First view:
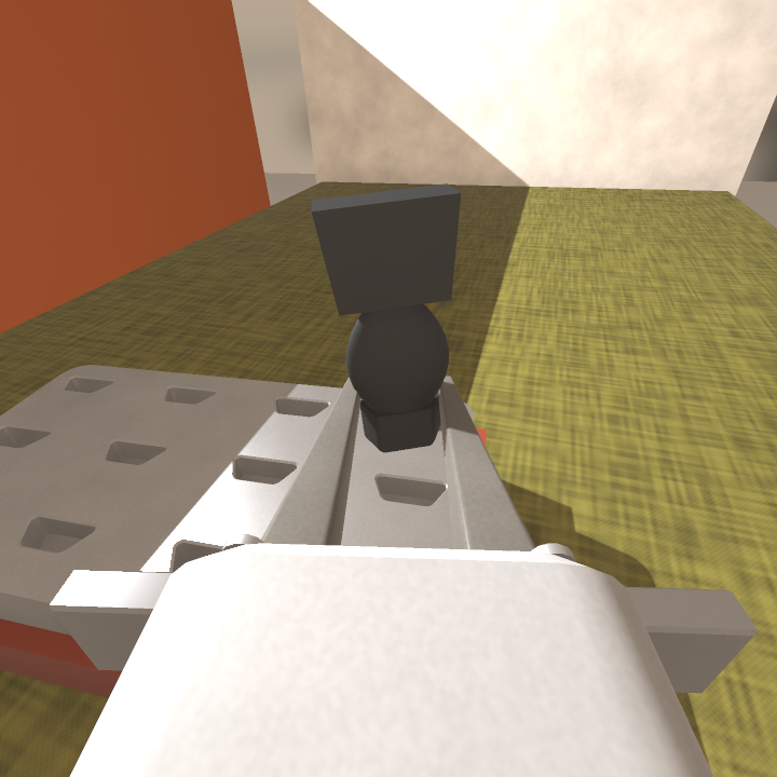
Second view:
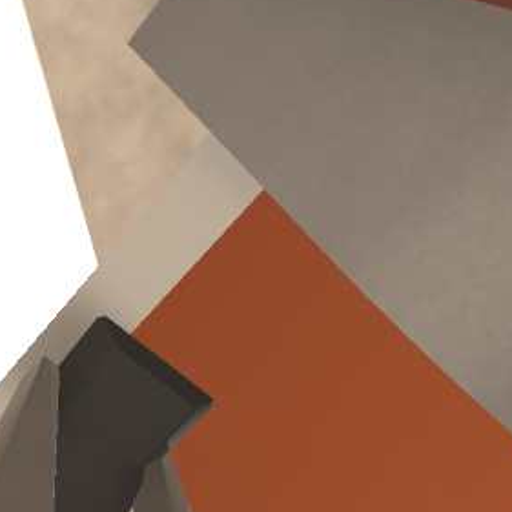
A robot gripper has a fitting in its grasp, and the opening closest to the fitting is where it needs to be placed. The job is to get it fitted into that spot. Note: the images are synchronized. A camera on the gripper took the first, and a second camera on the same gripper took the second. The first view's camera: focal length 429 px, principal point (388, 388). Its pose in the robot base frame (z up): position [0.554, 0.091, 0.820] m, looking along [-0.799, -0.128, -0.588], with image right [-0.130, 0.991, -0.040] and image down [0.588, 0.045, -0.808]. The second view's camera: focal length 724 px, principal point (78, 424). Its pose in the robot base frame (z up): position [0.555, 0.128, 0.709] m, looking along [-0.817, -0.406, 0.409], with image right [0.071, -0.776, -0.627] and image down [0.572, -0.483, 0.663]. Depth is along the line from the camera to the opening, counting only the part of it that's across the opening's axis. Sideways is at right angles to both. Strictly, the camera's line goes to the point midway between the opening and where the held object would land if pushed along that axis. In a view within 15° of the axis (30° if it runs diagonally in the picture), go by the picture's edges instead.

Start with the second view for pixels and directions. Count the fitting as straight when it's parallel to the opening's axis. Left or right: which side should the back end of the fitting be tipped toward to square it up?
Left

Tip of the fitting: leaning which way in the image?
Left

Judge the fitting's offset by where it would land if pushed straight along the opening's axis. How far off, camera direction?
5 mm too close to the camera.

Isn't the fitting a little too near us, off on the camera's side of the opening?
Yes
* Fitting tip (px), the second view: (157, 367)
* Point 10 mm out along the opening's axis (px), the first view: (408, 468)
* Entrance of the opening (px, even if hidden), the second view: (288, 200)
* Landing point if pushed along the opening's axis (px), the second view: (303, 216)
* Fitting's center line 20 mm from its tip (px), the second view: (76, 458)
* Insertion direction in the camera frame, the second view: [0.63, -0.66, -0.41]

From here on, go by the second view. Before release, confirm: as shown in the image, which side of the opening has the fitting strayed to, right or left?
Right

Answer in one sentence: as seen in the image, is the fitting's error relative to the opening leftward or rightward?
Its error is rightward.
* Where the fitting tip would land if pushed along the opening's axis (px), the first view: (406, 504)
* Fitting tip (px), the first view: (405, 439)
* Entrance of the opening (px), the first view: (409, 490)
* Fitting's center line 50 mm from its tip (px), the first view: (389, 261)

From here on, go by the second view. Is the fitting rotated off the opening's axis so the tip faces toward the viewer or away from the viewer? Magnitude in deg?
Toward, 2.3°

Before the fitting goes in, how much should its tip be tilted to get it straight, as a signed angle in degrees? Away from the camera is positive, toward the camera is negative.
+2.3°

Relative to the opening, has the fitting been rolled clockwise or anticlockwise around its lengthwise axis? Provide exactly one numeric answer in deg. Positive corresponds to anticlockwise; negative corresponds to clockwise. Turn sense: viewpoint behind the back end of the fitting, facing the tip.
19.7
